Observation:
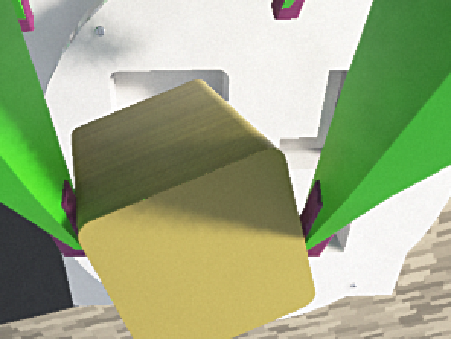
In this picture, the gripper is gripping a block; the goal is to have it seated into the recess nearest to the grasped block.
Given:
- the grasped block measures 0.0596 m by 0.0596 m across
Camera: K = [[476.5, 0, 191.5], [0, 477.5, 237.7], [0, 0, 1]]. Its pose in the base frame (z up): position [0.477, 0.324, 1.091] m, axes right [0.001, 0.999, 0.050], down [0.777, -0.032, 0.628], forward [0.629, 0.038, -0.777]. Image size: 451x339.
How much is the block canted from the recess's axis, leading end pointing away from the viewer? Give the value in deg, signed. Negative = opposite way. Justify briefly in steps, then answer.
Leading end at [160, 167]
50 mm back along its center line: [187, 222]
If it were straight, that would be at [160, 240]
The difference has a component of 15.2 px toward the viewer
At about 2.25 px/mm, that's 15.2 / 2.25 = 6.8 mm
Its rear end leans asin(6.8 / 50) = 8° that way, so its leading end points away from the viewer
Answer: 8

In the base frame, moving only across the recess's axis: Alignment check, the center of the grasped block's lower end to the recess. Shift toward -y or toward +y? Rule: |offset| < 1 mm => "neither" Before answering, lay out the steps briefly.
Move to the right ≈ 5.0 mm, along [0.02, 1.00, 0.00]
Move away from the viewer ≈ 8.5 mm, along [1.00, -0.02, 0.00]
y: 5.0 × 1.0 + 8.5 × -0.02 = 4.8 mm
Answer: +y

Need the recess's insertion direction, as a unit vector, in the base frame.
[0.00, 0.00, -1.00]

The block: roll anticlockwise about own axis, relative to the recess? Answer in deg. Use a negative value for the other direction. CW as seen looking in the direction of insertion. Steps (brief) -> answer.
Across its leading end, its midline runs from [97, 193] to [224, 141]
Matched to the recess, that would run from [91, 175] to [226, 159]
So it's rolled about 17° anticlockwise
Answer: 17

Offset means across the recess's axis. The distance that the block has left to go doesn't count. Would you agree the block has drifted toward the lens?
Yes

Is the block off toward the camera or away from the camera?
toward the camera

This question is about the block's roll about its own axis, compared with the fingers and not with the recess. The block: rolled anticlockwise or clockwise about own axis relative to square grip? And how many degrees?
anticlockwise, 18 deg

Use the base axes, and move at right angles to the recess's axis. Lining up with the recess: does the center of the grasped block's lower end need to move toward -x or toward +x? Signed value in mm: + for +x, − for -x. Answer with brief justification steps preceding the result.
Move to the right ≈ 5.0 mm, along [0.02, 1.00, 0.00]
Move away from the viewer ≈ 8.5 mm, along [1.00, -0.02, 0.00]
x: 5.0 × 0.02 + 8.5 × 1.0 = 8.6 mm
Answer: 8.6

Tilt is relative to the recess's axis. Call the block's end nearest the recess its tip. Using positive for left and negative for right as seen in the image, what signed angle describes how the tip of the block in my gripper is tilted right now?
11°

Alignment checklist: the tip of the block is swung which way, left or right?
left

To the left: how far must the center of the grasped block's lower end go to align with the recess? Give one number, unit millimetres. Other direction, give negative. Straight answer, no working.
-5.0

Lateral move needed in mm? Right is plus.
5.0 mm

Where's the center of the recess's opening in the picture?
[170, 126]

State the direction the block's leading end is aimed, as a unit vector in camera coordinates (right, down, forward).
[-0.24, -0.50, 0.83]

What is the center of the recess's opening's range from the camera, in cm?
26.4 cm

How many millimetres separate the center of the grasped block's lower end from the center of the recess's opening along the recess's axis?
56.6 mm

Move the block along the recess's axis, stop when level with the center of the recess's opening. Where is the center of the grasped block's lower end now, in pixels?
[161, 112]

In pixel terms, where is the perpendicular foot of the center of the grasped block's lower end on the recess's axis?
[172, 183]

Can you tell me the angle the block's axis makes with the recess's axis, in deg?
13 deg
